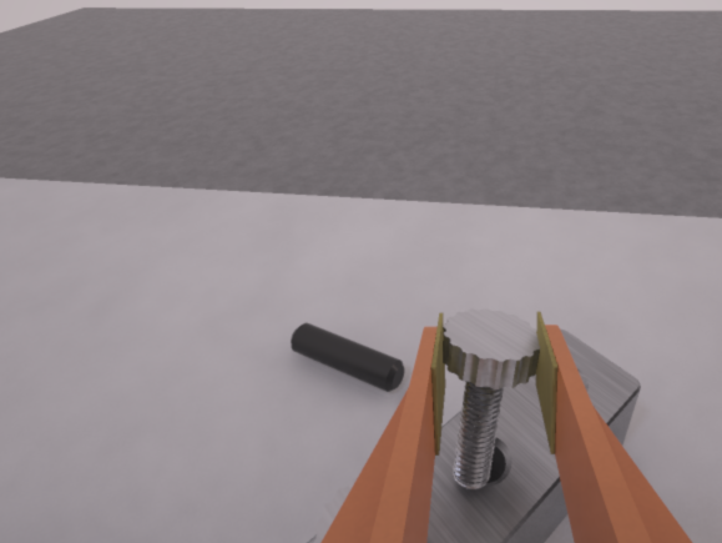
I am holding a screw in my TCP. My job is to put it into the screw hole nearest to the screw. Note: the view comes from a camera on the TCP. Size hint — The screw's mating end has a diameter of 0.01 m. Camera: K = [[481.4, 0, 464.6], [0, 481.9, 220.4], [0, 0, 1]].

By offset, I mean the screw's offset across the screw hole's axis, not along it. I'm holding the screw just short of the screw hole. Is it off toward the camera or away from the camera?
It's off toward the camera.
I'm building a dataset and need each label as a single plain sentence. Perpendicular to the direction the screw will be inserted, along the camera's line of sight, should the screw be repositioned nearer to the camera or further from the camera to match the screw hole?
It should be repositioned further from the camera.
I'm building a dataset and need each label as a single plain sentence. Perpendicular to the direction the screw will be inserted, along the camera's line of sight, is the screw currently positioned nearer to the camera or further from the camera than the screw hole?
It is positioned nearer to the camera.
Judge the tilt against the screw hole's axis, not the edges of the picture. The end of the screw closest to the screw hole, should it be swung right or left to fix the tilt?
It should be swung right.
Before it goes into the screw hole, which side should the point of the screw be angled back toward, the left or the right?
It should be angled back toward the right.
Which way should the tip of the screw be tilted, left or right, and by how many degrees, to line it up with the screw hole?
Right, 8 degrees
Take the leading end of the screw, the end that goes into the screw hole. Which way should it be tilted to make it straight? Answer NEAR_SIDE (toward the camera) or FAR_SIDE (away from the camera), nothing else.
FAR_SIDE
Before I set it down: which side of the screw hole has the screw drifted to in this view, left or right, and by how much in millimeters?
Left, 4.3 millimeters
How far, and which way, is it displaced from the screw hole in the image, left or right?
4.3 mm left
